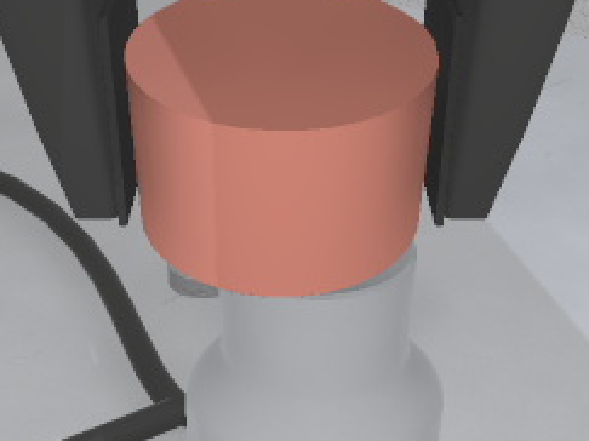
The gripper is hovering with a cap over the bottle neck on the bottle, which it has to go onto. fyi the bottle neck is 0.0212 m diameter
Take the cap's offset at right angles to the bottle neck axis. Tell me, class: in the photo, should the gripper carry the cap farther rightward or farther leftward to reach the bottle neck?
It should carry it farther rightward.

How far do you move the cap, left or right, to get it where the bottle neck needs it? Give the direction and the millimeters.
3.8 mm right

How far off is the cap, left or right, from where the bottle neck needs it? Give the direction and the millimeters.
3.8 mm left

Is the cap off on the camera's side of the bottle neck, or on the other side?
the camera's side

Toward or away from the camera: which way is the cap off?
Toward the camera

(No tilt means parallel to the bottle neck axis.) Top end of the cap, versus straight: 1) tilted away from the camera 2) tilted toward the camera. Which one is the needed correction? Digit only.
1

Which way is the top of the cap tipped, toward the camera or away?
toward

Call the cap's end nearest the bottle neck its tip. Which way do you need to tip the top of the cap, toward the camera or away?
away
